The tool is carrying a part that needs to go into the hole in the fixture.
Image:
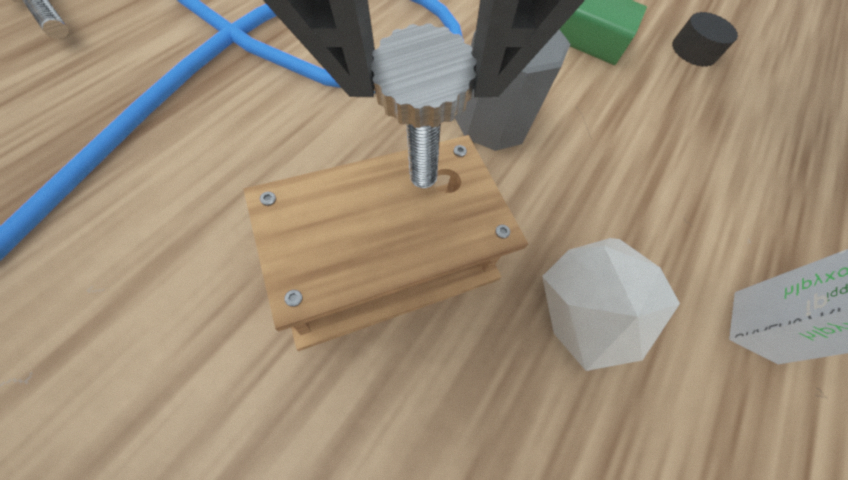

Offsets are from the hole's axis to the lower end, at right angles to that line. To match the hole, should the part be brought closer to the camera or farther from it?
Farther
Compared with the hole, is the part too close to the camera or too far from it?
Too close
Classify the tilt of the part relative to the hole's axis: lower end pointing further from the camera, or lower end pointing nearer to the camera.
further
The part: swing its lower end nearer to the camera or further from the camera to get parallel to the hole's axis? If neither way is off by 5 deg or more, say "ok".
nearer
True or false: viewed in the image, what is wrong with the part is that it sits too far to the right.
False
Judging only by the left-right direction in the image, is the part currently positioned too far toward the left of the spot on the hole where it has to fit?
Yes
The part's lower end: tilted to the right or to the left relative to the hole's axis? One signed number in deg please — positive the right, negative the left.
4.6
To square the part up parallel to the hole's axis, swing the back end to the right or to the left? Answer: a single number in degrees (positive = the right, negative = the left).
4.6
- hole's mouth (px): [446, 180]
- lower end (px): [423, 176]
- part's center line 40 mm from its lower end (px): [423, 70]
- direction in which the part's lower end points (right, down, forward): [0.00, 0.32, 0.95]
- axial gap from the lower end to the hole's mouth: 2 mm
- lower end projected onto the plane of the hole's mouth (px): [422, 180]
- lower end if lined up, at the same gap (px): [447, 177]
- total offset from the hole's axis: 7 mm
